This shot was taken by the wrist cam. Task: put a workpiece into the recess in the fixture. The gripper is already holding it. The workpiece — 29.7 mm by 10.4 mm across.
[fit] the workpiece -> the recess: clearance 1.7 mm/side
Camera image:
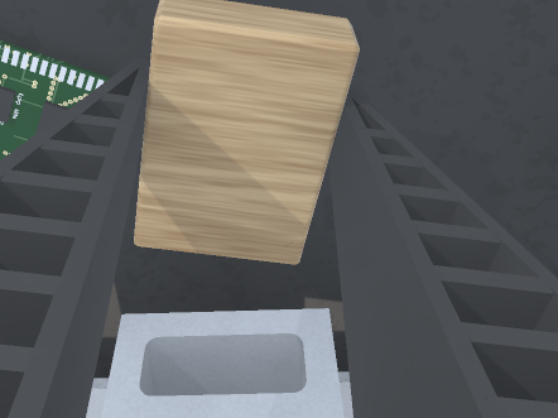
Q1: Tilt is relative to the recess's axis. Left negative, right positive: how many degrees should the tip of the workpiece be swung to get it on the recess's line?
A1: 12°
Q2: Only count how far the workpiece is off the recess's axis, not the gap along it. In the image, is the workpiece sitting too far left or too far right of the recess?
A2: Right
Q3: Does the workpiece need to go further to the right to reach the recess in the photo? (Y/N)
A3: N
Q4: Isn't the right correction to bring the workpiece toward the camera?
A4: Yes
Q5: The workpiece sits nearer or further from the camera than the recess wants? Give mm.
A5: Further, 3.6 mm.
